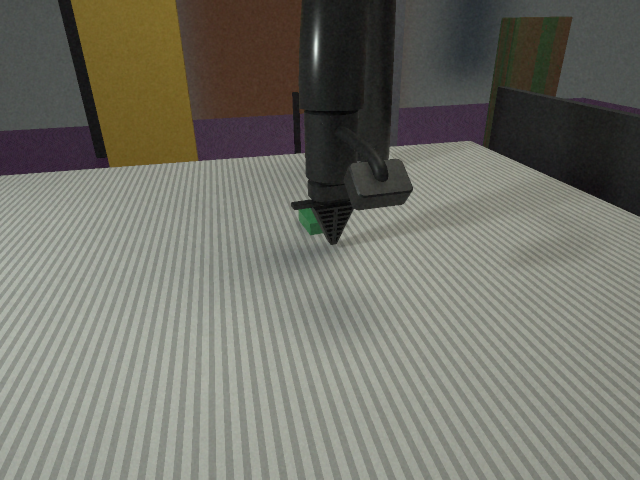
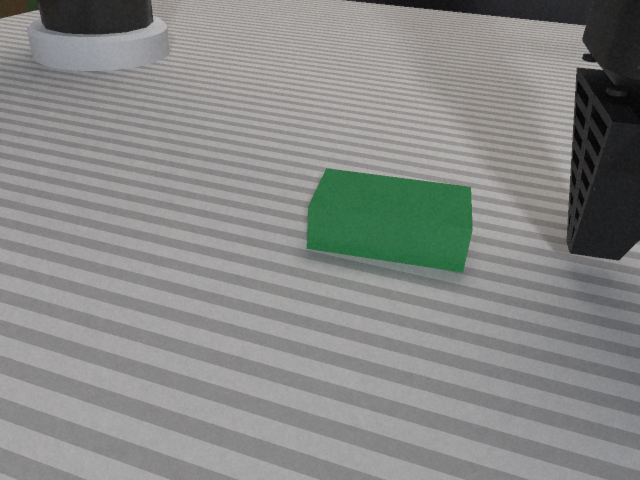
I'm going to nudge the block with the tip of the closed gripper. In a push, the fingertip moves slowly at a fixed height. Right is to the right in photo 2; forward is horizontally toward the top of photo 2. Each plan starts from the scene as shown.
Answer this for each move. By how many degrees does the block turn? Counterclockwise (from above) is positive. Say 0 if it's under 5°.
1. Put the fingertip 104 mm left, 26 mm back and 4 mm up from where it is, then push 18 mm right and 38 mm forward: -18
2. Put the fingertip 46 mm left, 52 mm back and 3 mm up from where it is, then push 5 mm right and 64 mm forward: 35
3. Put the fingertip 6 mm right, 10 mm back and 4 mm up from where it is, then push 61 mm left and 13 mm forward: -6
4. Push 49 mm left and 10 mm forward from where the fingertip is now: 0
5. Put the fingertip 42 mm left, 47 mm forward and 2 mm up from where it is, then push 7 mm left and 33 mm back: -26
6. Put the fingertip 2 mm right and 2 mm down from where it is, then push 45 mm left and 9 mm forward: 0
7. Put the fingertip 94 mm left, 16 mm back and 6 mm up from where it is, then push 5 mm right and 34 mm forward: -29
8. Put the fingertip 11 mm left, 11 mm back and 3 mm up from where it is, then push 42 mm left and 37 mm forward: 19
